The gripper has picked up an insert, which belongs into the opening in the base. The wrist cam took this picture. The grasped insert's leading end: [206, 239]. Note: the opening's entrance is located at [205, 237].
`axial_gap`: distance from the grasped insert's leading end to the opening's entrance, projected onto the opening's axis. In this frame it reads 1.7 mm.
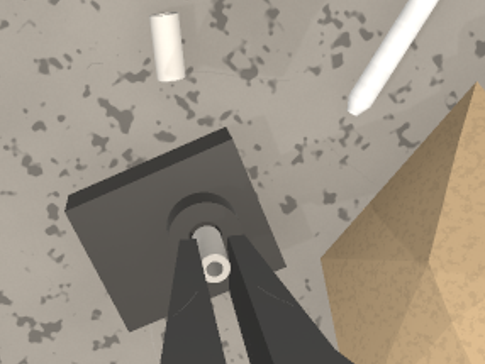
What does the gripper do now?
It's lined up and straight, so slide it straight in.

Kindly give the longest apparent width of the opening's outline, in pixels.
34

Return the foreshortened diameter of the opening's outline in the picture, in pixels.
30

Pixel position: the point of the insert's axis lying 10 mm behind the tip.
[210, 254]

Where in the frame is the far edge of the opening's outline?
[209, 251]

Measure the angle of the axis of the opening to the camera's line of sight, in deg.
25

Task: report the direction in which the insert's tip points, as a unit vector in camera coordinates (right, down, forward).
[-0.07, -0.32, 0.95]

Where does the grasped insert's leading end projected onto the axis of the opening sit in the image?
[206, 239]

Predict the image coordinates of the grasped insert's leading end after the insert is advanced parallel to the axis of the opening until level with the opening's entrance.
[206, 237]

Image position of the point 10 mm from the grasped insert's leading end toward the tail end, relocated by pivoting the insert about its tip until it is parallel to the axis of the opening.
[210, 254]

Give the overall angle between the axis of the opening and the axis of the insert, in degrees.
0
